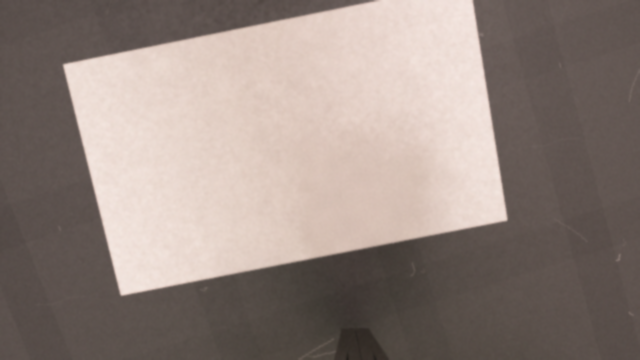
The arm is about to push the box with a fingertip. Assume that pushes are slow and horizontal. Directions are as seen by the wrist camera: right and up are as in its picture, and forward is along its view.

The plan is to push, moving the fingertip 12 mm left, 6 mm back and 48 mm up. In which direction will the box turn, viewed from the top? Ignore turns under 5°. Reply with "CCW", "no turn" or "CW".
no turn

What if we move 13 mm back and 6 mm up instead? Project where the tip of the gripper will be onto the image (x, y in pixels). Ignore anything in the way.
(358, 347)
